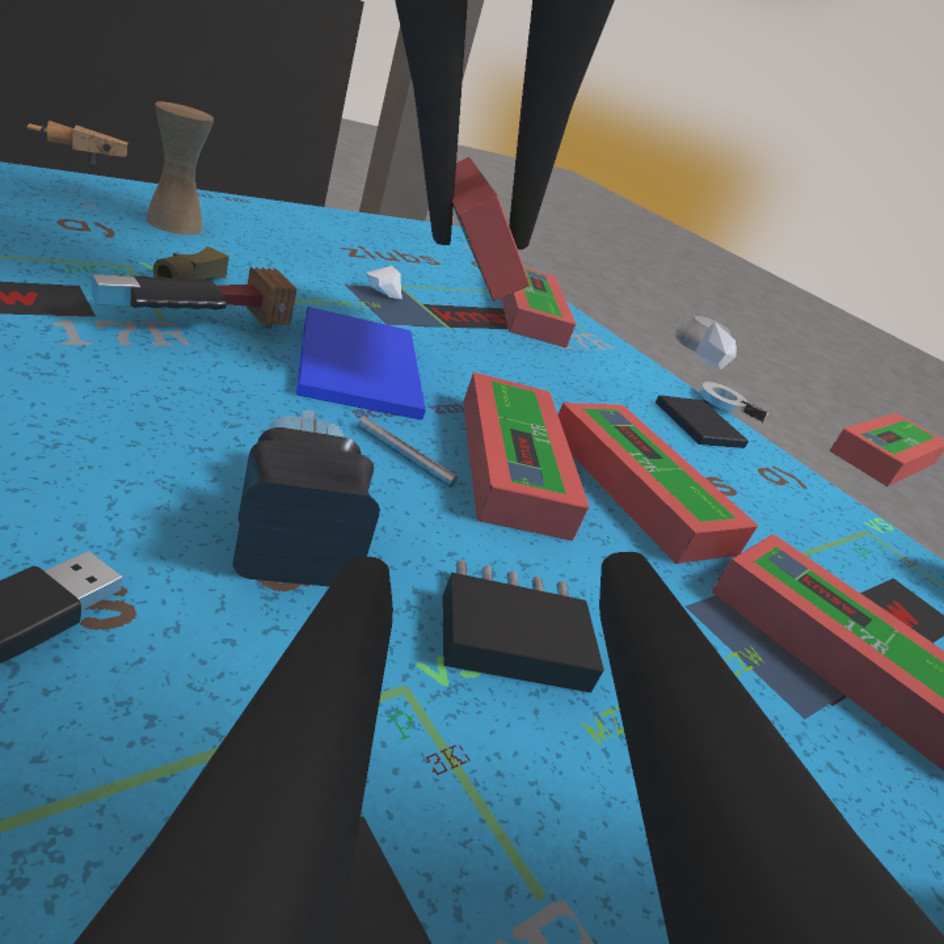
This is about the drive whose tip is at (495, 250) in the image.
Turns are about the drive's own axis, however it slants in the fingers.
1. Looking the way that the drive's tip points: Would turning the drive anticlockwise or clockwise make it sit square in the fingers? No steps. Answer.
anticlockwise
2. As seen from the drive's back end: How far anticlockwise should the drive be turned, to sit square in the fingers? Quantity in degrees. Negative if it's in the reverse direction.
27
